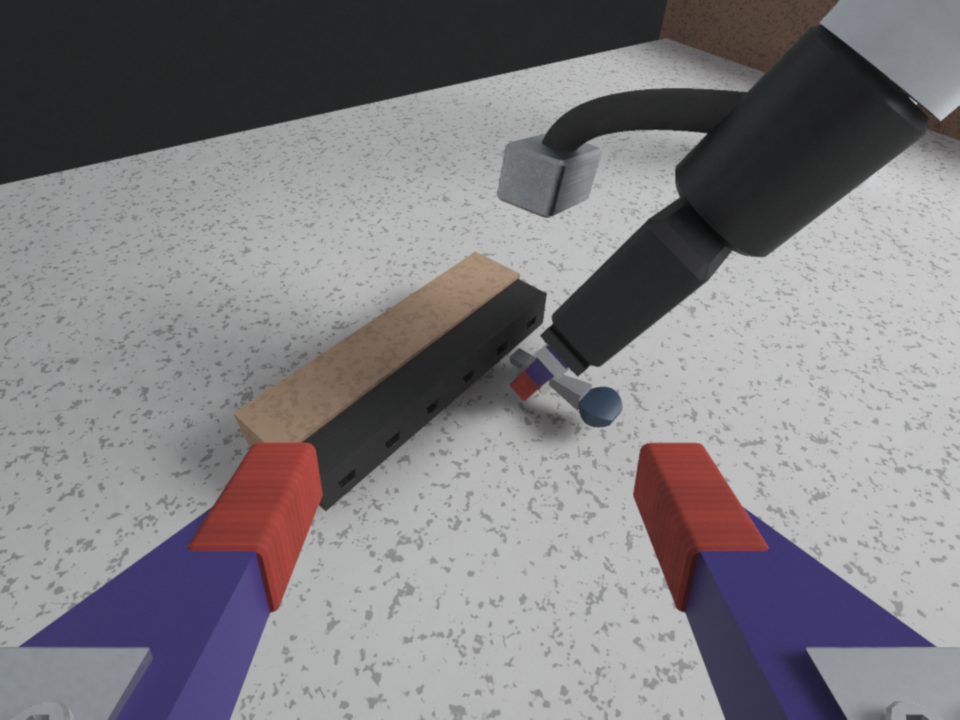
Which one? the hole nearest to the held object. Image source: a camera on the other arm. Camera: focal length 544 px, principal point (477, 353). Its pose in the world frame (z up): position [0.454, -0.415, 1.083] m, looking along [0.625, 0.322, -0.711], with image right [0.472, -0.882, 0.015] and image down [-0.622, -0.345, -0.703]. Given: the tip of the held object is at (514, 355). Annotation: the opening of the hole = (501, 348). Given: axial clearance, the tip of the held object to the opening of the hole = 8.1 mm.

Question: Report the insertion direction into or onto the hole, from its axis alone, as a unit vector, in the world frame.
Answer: [0.21, 0.98, 0.00]
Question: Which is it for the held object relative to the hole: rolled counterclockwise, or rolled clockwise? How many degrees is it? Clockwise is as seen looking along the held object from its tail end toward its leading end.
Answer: Can't tell exactly from this view: somewhere between 21° clockwise and 8° counterclockwise. I'd look again from closer, or from another side.
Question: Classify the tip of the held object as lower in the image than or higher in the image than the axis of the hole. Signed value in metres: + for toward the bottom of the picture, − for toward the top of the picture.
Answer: 0.0001
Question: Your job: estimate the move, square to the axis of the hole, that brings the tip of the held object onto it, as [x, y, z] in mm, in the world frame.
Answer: [0.1, 0.0, 0.0]
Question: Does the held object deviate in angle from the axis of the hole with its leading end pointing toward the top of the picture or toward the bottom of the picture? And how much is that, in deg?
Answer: 0°
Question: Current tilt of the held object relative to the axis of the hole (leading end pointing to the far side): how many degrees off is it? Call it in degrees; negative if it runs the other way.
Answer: 0
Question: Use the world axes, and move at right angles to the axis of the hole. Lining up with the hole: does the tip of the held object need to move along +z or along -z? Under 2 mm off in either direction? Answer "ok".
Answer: ok
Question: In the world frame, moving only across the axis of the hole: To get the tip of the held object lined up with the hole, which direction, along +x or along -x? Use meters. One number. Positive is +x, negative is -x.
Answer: 0.0001
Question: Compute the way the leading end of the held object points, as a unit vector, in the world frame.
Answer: [0.21, 0.98, -0.01]
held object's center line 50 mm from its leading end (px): (597, 404)
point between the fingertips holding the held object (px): (534, 376)
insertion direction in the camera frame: [-0.76, -0.47, 0.45]
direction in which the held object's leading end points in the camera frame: [-0.76, -0.46, 0.45]
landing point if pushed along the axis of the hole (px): (501, 348)
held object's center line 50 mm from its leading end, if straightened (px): (596, 405)
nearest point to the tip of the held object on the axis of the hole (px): (514, 355)
